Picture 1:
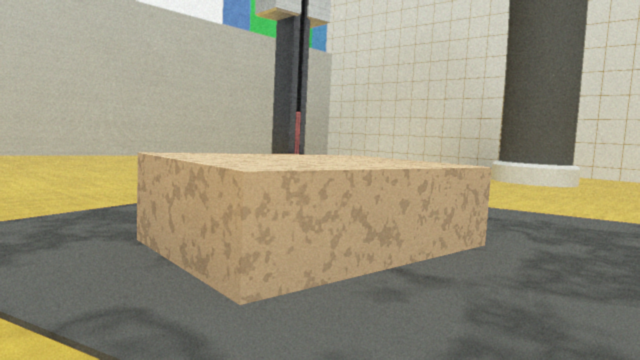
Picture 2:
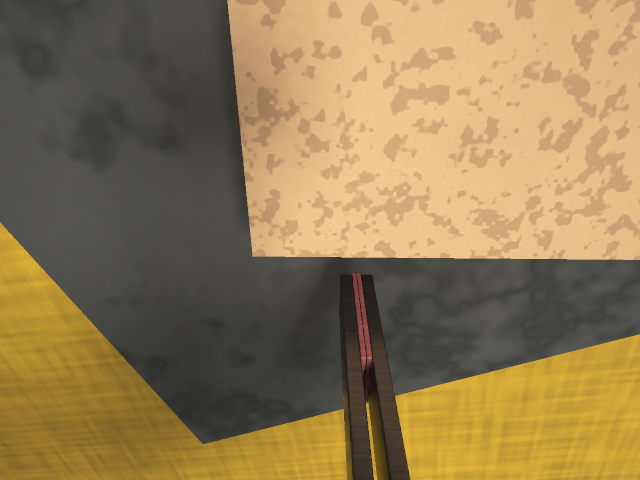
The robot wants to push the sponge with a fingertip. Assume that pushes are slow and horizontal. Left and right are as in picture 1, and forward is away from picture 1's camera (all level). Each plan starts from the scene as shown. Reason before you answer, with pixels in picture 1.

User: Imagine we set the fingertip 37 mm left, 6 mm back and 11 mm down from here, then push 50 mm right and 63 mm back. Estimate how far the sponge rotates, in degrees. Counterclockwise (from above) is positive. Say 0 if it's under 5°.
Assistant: Center of mass: (322, 201)
Path: (206, 201) to (306, 236)
Looking along the push, its line passes 10 mm right of the center of mass.
Pushing on the right turns it counterclockwise.
Answer: 15

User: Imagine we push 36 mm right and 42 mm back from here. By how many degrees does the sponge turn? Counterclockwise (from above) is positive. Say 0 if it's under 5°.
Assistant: Center of mass: (322, 201)
Path: (286, 181) to (368, 196)
Looking along the push, its line passes 25 mm left of the center of mass.
Pushing on the left turns it clockwise.
Answer: -27

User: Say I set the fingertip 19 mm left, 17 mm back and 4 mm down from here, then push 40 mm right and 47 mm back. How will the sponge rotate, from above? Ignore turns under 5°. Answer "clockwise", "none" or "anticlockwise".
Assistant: Center of mass: (322, 201)
Path: (241, 191) to (332, 213)
The line of the push goes through the center of mass.
That leaves almost no lever to turn it.
Answer: none

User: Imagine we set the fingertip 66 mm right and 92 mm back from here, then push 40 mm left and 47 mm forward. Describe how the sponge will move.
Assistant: Center of mass: (322, 201)
Path: (493, 227) to (343, 197)
Looking along the push, its line passes 16 mm right of the center of mass.
Pushing on the right turns it counterclockwise.
Answer: It slides, and turns counterclockwise by about 25° (seen from above).

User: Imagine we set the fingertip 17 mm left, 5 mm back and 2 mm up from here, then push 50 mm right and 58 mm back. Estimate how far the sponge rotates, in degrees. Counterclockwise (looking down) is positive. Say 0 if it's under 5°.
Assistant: Center of mass: (322, 201)
Path: (251, 176) to (368, 198)
Looking along the push, its line passes 10 mm left of the center of mass.
Pushing on the left turns it clockwise.
Answer: -19

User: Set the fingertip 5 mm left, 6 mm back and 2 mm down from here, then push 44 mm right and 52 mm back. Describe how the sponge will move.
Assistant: Center of mass: (322, 201)
Path: (275, 186) to (383, 209)
Looking along the push, its line passes 18 mm left of the center of mass.
Pushing on the left turns it clockwise.
Answer: It slides, and turns clockwise by about 35° (seen from above).
